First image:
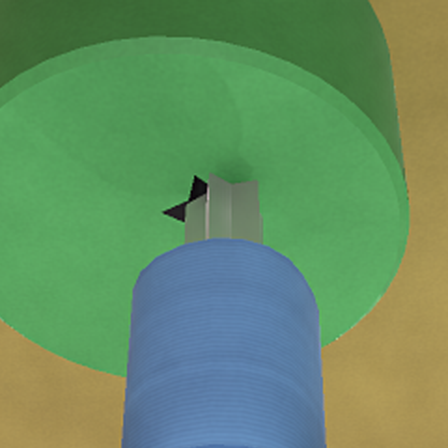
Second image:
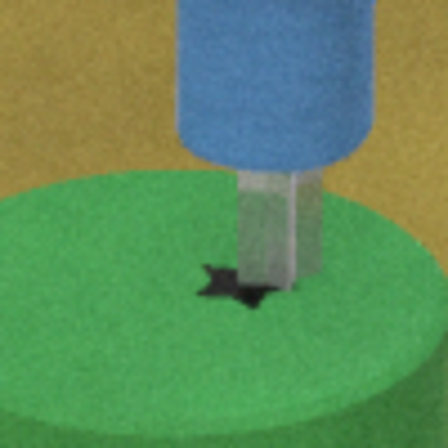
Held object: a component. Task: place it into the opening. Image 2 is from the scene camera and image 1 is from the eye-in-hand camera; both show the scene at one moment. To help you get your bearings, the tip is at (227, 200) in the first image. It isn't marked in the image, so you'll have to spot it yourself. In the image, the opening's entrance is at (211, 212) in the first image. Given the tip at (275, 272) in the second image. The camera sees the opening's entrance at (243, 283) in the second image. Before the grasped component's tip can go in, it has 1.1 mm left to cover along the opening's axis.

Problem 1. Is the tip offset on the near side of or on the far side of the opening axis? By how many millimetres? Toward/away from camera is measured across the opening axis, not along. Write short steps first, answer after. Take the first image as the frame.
The first image: tip at (227, 200), opening at (211, 212)
The second image: tip at (275, 272), opening at (243, 283)
Let g be the gap along the axis, d the offset away from the first image's camera, and s the offset to the right in the first image
s ≈ 2.2 mm
In the first image it looks -1.8 mm out along the axis: 0.69 g + 0.73 d - 0.01 s = -1.8
In the second image it looks 1.3 mm out along the axis: 0.88 g - 0.33 d - 0.33 s = 1.3
Solving: g = 1.0 mm, d = -3.4 mm
Answer: near side, 3.4 mm
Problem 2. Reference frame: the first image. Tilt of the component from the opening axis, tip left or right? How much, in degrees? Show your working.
Tip at (227, 200)
30 mm back along its center line: (225, 364)
If it were straight, that would be at (225, 364)
The difference has a component of 0.0 px right
At about 7.86 px/mm, that's 0.0 / 7.86 = 0.0 mm
Its rear end leans asin(0.0 / 30) = 0° that way
Answer: 0 degrees
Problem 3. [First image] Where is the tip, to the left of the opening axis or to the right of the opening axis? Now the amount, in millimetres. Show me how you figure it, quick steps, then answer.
Tip at (227, 200), opening at (211, 212)
Gap along the axis ≈ 1.1 mm
Pushed straight in, it lands at (227, 195)
Its miss has a component of 15.2 px right
Scale that way ≈ 6.91 px/mm
Offset = 15.2 / 6.91 = 2.2 mm
Answer: right, 2.2 mm
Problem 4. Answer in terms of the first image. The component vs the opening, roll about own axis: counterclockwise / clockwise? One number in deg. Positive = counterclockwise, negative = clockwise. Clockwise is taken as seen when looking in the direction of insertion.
7
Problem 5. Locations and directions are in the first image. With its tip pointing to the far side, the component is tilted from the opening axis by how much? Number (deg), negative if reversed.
0
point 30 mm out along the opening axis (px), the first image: (208, 374)
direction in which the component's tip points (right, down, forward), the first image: [0.01, -0.83, 0.56]
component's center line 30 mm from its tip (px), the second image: (276, 57)
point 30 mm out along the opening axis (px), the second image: (244, 68)
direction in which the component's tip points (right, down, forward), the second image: [-0.02, 0.88, 0.47]
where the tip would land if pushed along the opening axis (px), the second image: (275, 280)
